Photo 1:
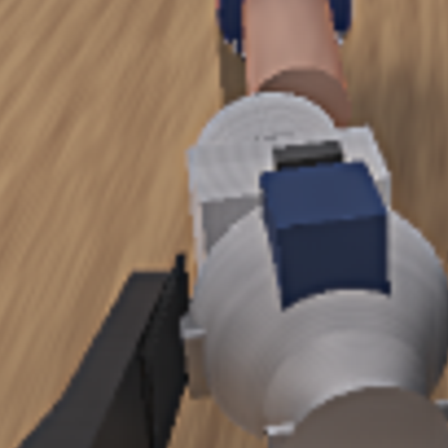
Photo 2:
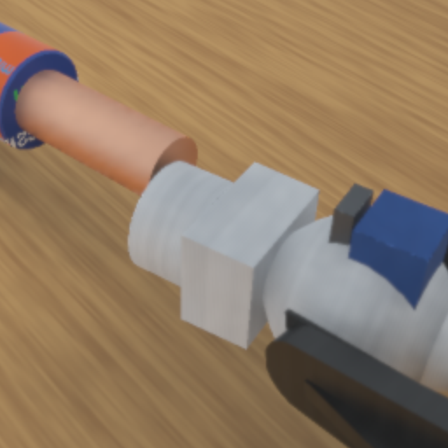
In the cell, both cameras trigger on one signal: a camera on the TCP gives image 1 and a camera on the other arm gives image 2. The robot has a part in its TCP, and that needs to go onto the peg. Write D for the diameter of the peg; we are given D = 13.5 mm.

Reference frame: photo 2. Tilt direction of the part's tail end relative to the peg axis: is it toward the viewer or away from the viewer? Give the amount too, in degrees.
4° away
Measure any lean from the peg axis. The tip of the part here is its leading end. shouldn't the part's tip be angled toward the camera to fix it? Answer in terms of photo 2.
no
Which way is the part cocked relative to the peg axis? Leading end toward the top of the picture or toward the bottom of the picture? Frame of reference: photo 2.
down
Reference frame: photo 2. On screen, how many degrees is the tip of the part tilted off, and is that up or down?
5°, down
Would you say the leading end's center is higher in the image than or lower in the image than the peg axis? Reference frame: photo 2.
lower
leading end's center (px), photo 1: [267, 159]
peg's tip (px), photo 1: [300, 112]
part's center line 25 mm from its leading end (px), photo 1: [299, 258]
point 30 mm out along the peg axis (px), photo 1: [319, 231]
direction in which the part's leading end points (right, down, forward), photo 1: [-0.28, -0.55, 0.79]
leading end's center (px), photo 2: [161, 213]
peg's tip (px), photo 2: [173, 171]
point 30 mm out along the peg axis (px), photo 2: [314, 246]
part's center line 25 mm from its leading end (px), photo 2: [283, 268]
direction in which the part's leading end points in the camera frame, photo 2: [-0.85, -0.36, 0.38]
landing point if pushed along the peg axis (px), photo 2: [156, 210]
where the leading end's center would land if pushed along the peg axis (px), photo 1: [266, 155]
